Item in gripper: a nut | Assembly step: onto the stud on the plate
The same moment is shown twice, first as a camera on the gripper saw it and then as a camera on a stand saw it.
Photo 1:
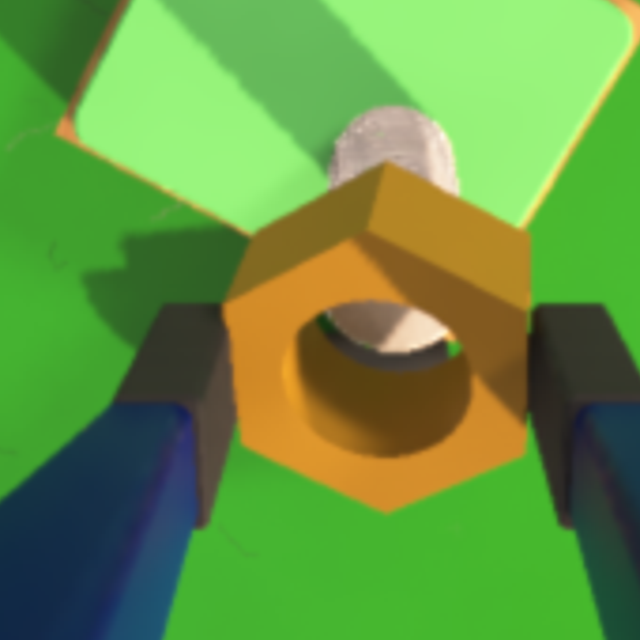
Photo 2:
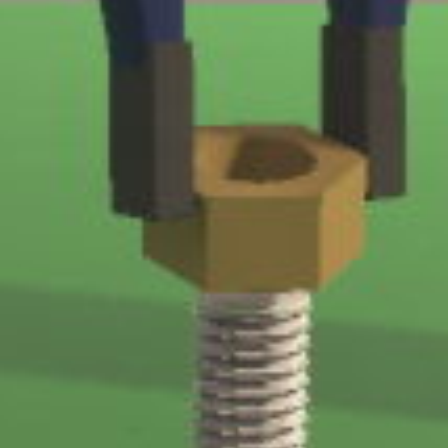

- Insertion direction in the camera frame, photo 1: [0.00, -0.34, 0.94]
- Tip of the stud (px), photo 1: (394, 281)
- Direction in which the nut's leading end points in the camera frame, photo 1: [0.12, -0.48, 0.87]
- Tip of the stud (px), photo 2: (252, 293)
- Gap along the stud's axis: 6.6 mm
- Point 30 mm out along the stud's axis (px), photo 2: (257, 115)
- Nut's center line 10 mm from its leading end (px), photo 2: (254, 198)

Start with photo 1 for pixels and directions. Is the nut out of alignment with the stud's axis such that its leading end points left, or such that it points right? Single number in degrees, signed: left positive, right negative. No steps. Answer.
-7
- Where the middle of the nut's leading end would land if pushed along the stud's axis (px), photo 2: (252, 293)
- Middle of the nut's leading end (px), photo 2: (253, 254)

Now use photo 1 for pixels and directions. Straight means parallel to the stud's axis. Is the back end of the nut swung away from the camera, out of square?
Yes
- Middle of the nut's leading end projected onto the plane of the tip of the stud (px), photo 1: (394, 280)
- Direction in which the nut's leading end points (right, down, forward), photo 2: [-0.02, 0.95, 0.32]
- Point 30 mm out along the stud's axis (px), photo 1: (396, 388)

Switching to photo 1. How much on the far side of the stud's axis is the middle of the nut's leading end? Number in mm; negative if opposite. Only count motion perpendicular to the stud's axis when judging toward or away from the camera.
-0.2
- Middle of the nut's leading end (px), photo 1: (394, 300)
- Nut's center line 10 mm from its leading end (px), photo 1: (384, 346)
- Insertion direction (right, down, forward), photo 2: [-0.03, 0.99, 0.12]
